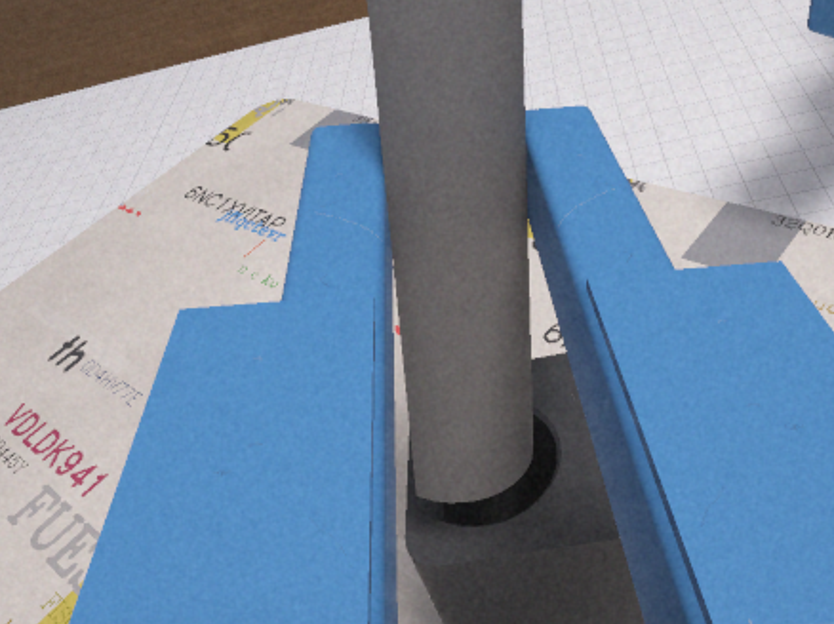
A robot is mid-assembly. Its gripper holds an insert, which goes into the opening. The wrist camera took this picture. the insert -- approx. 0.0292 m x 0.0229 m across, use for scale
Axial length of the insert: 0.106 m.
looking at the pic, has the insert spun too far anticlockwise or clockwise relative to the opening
anticlockwise

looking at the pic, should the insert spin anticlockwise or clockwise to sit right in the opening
clockwise

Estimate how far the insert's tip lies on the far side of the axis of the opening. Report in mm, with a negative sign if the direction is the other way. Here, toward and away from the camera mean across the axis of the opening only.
-5.4

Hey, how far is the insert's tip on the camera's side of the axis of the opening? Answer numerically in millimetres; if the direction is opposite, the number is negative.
5.4

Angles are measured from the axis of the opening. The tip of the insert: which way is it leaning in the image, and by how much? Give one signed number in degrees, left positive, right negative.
13°

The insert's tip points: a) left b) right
a

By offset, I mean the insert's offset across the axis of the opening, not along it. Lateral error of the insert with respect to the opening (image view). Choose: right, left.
Left

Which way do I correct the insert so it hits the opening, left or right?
right

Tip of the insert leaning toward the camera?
Yes

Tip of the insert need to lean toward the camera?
No
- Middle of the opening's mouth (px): (483, 458)
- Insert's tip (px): (457, 446)
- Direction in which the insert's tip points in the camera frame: [0.07, 0.89, 0.45]
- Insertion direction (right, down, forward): [0.27, 0.79, 0.54]
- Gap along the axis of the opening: 12.2 mm
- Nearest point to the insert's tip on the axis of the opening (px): (469, 419)
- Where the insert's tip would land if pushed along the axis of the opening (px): (472, 485)
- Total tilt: 14°
